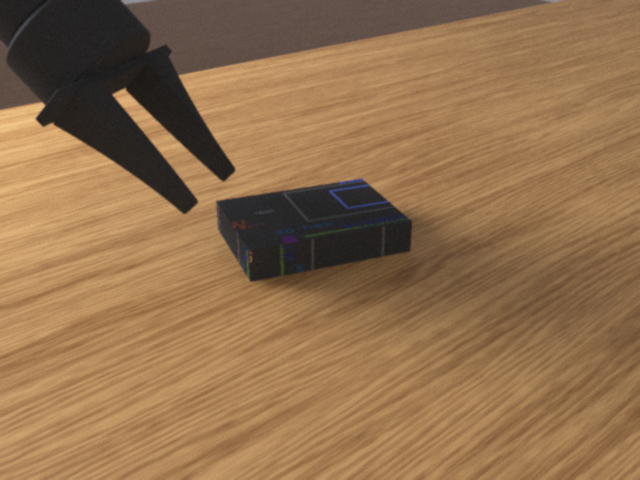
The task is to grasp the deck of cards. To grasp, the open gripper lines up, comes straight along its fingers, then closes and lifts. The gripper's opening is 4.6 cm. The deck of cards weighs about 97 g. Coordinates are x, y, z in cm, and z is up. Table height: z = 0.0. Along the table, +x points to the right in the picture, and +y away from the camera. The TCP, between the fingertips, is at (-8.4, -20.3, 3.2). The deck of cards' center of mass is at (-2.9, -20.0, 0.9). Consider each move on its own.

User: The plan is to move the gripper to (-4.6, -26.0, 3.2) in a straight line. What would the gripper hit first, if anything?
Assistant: Nothing

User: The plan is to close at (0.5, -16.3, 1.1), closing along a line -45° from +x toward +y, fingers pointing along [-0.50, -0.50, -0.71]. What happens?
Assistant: It slips out as the fingers close.
